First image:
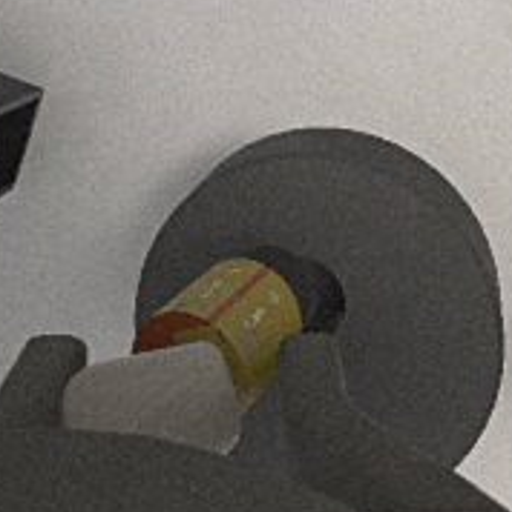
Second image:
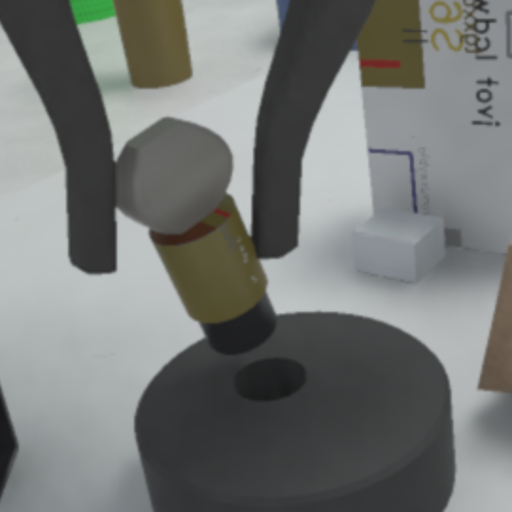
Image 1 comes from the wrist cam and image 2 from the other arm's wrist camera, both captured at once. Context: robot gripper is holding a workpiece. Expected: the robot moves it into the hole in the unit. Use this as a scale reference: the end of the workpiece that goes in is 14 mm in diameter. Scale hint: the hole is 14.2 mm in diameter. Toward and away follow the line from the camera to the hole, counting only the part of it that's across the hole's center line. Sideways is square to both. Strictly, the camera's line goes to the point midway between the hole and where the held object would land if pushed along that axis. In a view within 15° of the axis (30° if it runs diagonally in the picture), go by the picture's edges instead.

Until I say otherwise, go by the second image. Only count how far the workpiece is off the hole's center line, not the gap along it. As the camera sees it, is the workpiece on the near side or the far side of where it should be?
the far side
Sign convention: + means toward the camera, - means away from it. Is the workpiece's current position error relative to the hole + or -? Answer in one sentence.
The error is -.
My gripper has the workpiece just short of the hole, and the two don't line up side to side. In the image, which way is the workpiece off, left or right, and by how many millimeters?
Left, 3.5 mm
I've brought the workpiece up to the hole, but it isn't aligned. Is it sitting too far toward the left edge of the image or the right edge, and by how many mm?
The left edge, 3.5 mm
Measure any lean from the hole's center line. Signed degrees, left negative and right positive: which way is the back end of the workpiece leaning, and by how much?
-12°
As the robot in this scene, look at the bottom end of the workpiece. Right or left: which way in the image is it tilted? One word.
right
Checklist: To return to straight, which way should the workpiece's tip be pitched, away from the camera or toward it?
The tip should be pitched 6° toward the camera.
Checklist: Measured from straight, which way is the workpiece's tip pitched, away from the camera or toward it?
The tip is pitched 6° away from the camera.
